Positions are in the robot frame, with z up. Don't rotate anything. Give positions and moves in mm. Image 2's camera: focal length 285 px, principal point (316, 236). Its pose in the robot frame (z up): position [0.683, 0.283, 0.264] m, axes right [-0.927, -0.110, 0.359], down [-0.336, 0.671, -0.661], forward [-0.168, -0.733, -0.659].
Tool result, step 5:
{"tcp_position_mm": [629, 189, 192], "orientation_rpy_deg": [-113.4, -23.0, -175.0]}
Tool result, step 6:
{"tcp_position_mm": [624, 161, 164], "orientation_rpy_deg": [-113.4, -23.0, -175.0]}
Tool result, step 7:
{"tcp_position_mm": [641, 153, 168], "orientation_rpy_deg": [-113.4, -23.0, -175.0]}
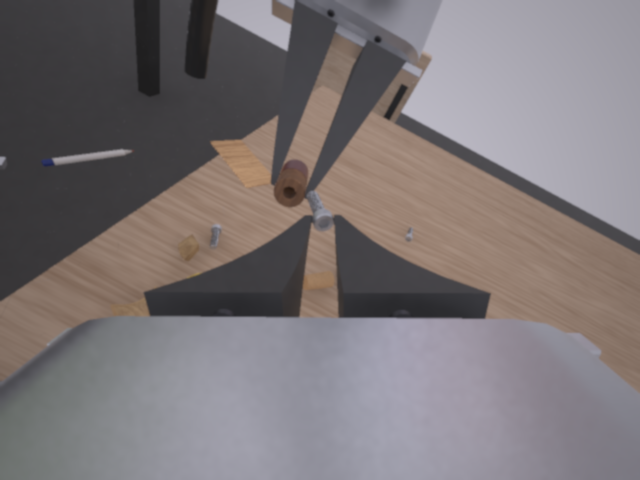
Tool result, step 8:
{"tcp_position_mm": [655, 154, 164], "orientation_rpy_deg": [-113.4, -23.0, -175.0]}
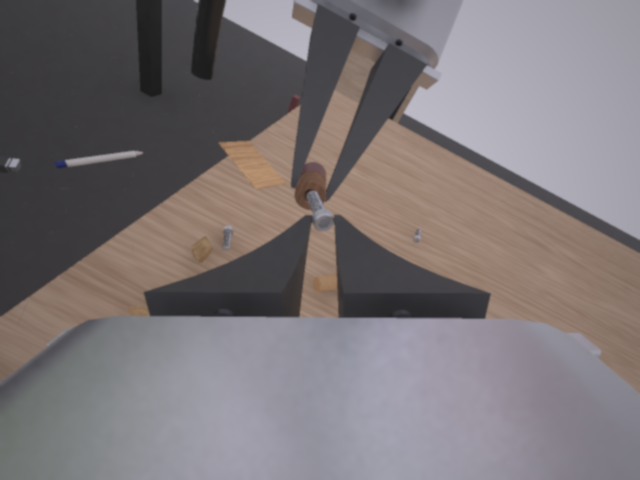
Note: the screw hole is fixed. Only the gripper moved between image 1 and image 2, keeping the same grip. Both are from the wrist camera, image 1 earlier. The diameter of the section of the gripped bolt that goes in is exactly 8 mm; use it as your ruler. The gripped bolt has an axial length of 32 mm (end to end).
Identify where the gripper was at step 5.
[629, 189, 192]
